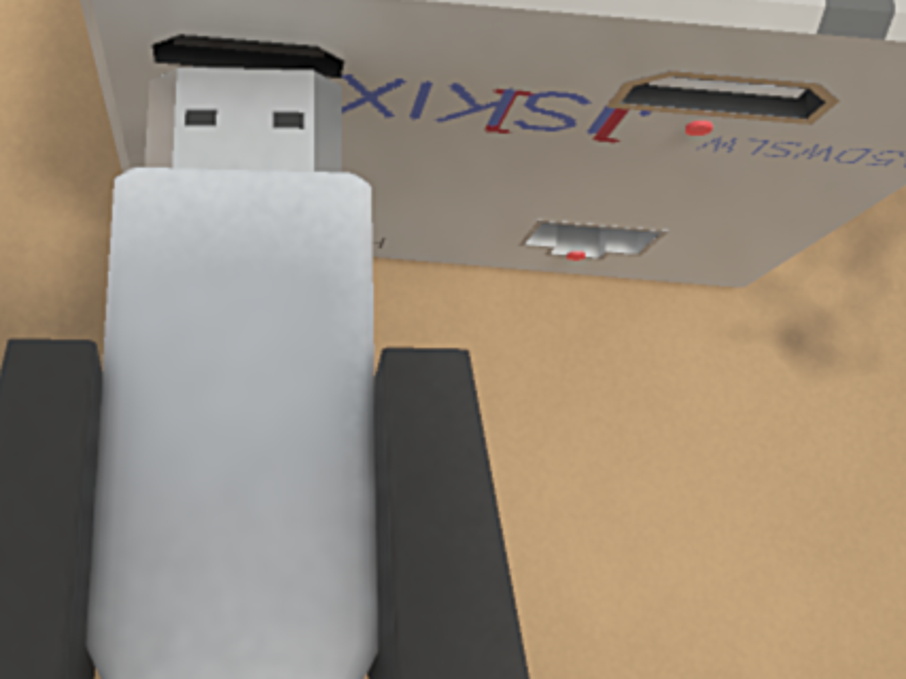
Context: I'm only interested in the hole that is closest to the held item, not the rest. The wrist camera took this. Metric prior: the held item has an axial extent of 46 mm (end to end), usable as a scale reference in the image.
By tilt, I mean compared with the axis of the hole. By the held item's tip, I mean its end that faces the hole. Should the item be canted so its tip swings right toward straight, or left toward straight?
Right
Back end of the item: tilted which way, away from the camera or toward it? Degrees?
Toward the camera, 6°
